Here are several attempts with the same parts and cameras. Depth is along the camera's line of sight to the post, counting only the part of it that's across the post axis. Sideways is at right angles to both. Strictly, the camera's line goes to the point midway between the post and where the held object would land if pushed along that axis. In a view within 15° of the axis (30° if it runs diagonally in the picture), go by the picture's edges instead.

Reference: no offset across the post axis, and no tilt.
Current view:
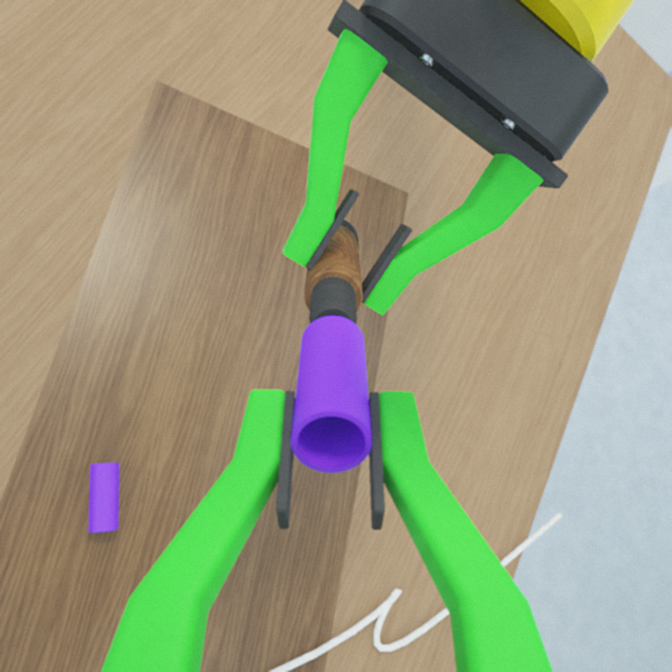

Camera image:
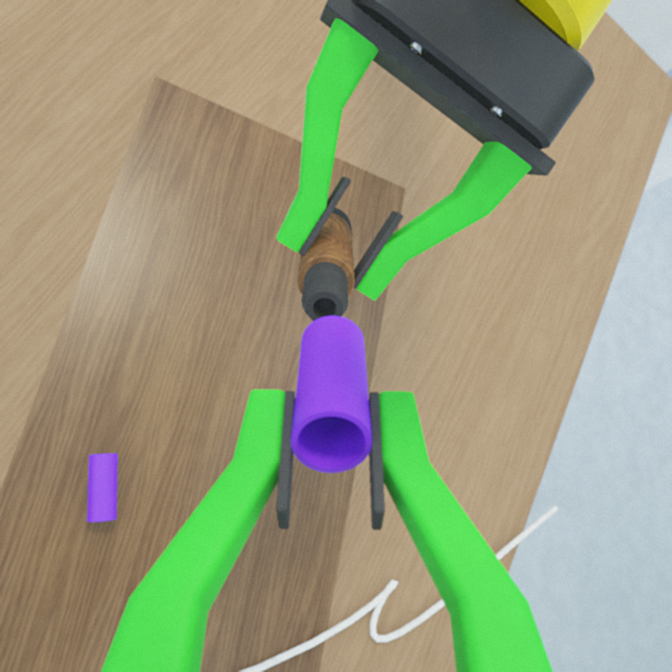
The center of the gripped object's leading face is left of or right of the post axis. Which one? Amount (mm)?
Right, 2.9 mm
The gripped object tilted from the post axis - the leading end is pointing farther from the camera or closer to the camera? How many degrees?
0°
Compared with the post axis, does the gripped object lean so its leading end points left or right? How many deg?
0°
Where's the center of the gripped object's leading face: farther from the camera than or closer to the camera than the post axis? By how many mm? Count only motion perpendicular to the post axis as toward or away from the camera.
Farther, 2.8 mm

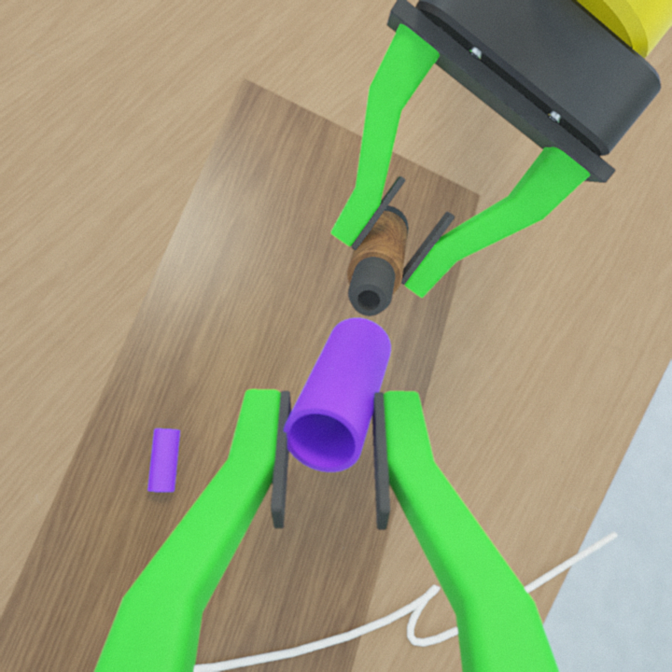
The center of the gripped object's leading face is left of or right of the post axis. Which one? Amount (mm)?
Right, 0.5 mm
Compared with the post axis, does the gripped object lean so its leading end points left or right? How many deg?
Right, 5°
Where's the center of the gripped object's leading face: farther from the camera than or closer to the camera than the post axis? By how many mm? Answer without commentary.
Farther, 2.1 mm

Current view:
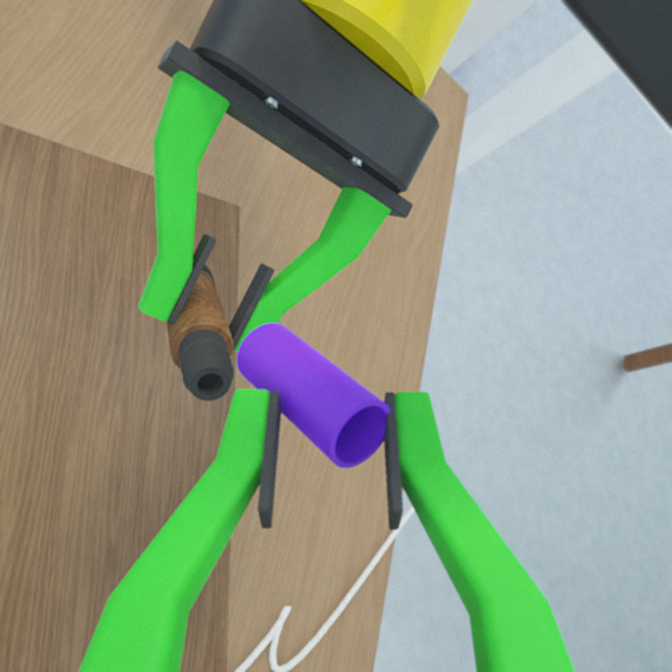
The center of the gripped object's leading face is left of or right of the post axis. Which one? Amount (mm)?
Right, 18.3 mm
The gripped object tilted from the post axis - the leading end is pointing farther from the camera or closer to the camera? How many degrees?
Closer, 3°
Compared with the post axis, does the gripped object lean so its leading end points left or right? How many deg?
Left, 19°
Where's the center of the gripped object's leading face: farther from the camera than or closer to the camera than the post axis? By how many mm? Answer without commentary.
Closer, 8.2 mm

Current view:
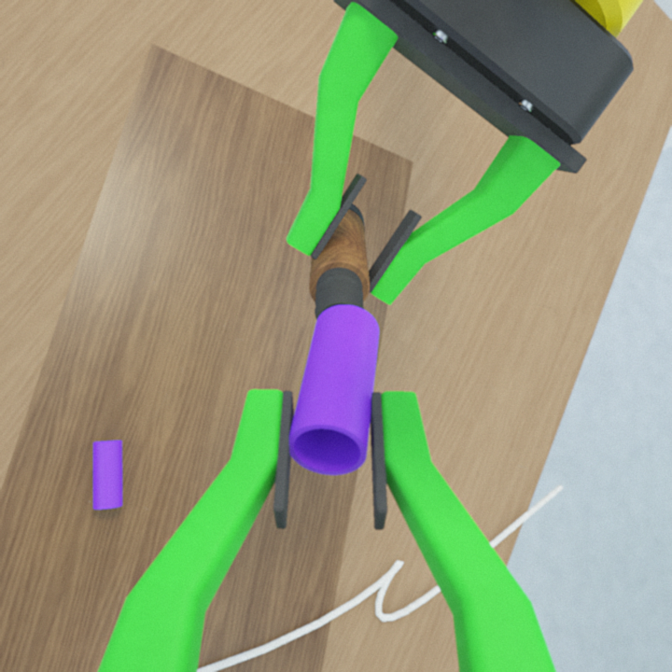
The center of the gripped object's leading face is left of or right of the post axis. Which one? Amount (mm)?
Right, 2.4 mm
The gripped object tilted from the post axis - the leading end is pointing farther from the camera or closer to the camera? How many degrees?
Closer, 6°
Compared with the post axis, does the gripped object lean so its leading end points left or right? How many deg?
Right, 7°
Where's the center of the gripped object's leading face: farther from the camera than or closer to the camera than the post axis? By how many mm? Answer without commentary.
Closer, 0.8 mm

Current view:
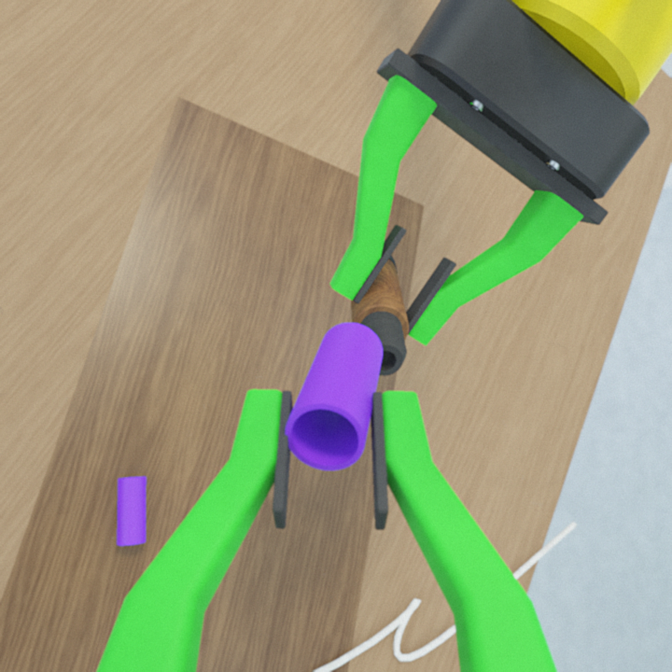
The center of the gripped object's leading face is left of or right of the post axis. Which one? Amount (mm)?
Left, 10.1 mm
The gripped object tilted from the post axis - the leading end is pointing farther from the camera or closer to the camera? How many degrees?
Farther, 6°
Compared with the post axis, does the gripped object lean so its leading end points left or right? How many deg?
Right, 9°
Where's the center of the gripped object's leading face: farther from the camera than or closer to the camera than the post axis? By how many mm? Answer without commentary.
Closer, 11.9 mm

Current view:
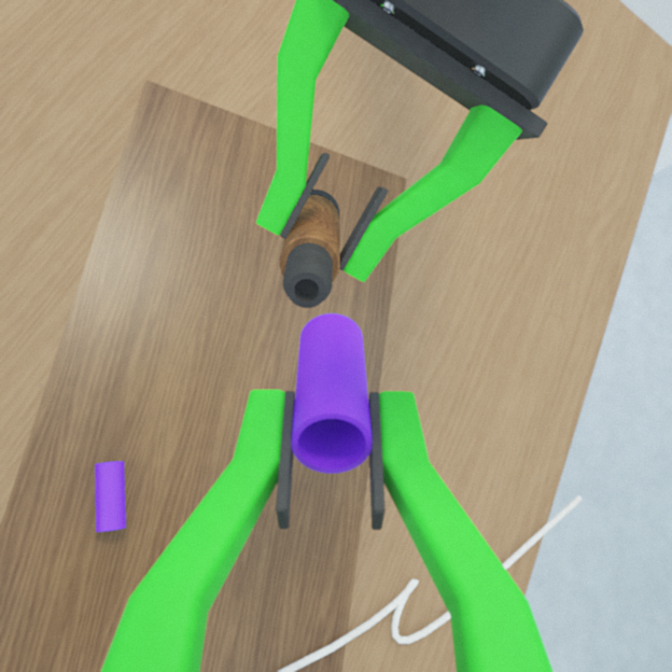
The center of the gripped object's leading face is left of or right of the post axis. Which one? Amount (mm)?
Right, 8.5 mm
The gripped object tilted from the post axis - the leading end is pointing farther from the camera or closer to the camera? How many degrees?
Closer, 2°
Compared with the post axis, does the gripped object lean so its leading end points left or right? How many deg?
Left, 1°
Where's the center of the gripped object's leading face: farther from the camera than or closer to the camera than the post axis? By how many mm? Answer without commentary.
Farther, 11.3 mm

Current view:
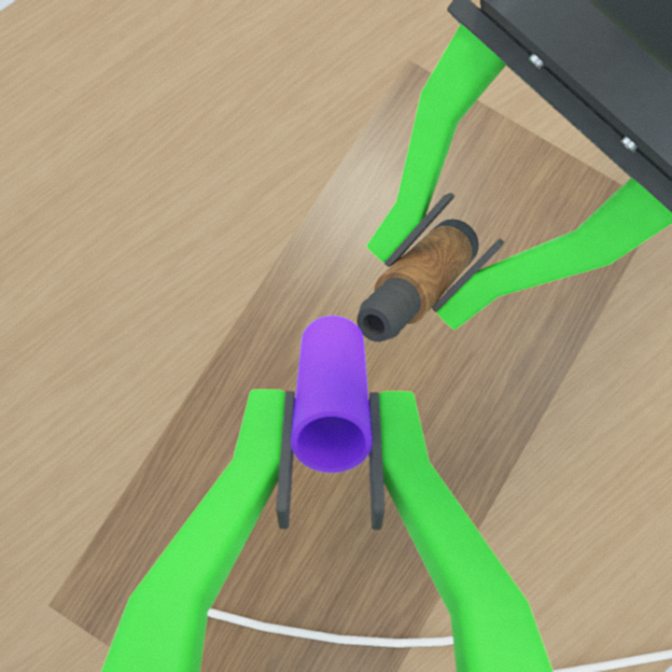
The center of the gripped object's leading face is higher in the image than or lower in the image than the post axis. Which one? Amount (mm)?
Higher, 5.1 mm
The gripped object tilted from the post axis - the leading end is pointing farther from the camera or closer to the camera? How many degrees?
Farther, 20°
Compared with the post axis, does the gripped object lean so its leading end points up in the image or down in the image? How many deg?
Up, 22°
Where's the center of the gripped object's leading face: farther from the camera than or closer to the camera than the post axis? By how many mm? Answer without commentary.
Farther, 3.8 mm
